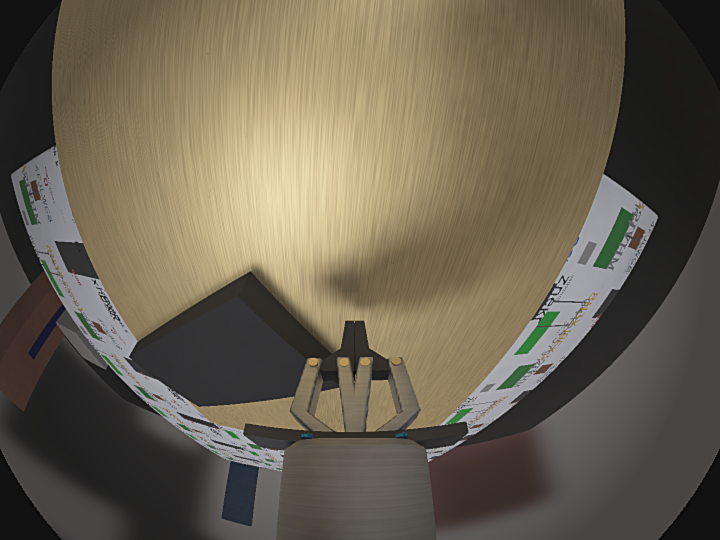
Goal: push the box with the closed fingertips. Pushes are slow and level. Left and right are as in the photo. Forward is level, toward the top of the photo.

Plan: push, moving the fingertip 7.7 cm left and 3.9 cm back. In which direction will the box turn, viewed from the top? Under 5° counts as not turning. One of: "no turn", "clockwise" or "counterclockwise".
no turn
